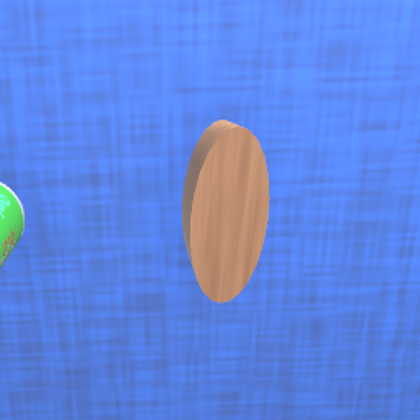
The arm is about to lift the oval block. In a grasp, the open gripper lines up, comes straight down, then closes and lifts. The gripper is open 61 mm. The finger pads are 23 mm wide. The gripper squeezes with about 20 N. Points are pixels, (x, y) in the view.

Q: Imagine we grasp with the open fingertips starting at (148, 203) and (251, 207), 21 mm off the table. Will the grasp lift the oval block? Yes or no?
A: No
